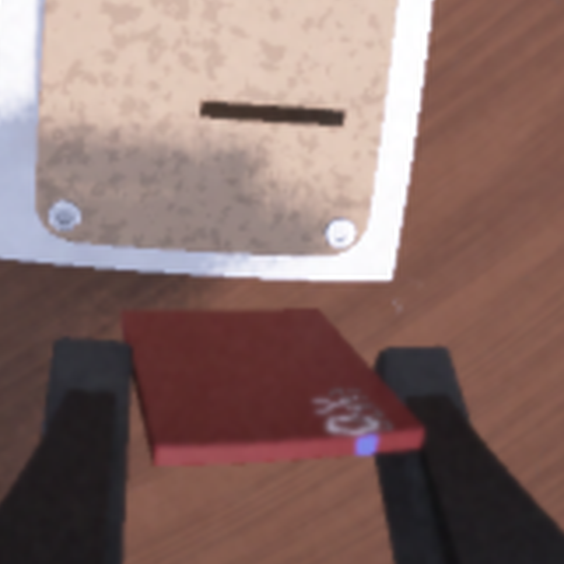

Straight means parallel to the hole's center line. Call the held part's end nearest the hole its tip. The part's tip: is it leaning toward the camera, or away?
away
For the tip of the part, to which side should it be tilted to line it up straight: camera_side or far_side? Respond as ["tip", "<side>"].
["tip", "camera_side"]
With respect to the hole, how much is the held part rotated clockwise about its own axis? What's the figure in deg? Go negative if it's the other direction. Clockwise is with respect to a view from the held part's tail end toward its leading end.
-1
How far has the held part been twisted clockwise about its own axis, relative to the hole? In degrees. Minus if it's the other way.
-1
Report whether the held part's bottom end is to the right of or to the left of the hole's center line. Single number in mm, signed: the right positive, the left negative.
-16.0
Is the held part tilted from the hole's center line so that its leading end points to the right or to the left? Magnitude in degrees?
Left, 8 deg
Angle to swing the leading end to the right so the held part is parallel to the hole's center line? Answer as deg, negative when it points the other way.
8
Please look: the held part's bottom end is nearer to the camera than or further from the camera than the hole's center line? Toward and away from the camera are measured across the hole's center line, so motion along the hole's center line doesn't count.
Further
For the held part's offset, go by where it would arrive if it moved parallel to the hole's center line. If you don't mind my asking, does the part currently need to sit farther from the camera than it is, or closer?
closer
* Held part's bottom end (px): (221,317)
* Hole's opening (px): (273,114)
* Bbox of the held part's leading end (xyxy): [120, 307, 317, 325]
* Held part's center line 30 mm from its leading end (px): (288,440)
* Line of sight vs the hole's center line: 16 deg
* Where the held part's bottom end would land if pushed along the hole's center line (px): (200,192)
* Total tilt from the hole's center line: 9 deg
